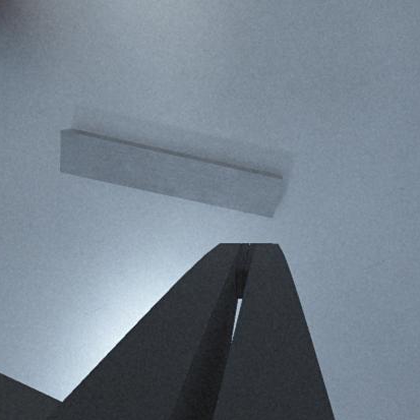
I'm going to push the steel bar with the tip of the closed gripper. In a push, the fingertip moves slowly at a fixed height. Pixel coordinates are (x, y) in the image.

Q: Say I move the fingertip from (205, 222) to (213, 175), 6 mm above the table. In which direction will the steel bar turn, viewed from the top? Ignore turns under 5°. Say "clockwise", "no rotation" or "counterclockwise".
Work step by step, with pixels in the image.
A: In the image, it goes mostly up.
The center of mass is at (173, 173).
The push's line passes right of the center of mass.
Pushing up, right of the center of mass, turns it counterclockwise.
Answer: counterclockwise
